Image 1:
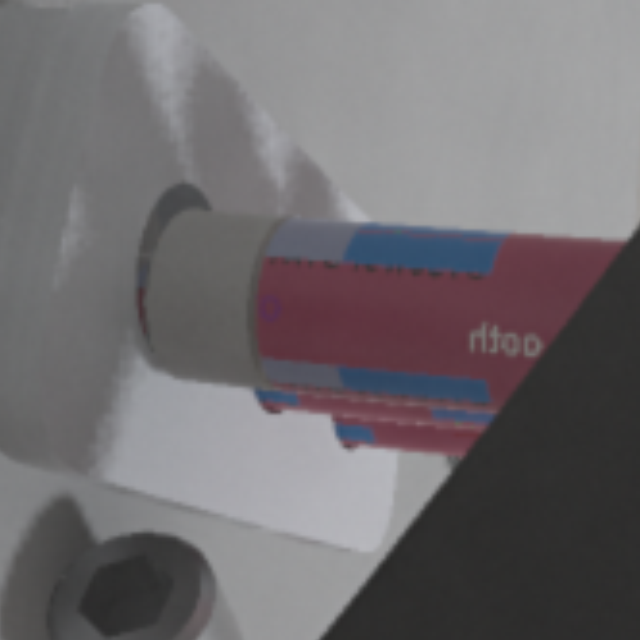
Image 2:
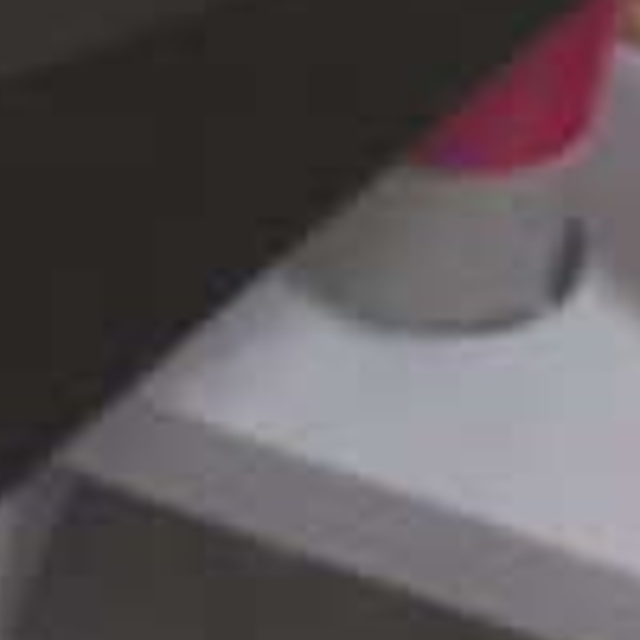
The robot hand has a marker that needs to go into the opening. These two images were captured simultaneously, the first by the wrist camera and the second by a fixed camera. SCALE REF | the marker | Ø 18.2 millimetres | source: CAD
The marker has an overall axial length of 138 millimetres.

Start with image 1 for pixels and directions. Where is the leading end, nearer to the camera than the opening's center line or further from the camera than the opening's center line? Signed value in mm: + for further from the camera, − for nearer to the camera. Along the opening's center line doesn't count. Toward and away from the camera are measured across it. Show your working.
Image 1: leading end at (180,294), opening at (180,274)
Image 2: leading end at (411,235), opening at (434,228)
Let g be the gap along the axis, d the offset away from image 1's camera, and s the offset downward in image 1
s ≈ 2.1 mm
In image 1 it looks 0.1 mm out along the axis: 0.88 g + 0.48 d = 0.1
In image 2 it looks -1.3 mm across the axis (right is positive): 0.99 d + 0.13 s = -1.3
Solving: g = 1.0 mm, d = -1.6 mm
=> -1.6
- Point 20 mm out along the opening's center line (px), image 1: (344,288)
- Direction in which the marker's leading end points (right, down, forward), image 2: [-0.08, 0.78, 0.62]
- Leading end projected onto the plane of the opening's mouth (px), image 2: (408,246)
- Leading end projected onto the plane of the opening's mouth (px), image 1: (172,293)

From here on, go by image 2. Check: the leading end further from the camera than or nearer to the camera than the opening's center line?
Nearer

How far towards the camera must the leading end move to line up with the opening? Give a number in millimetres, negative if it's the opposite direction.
-2.3
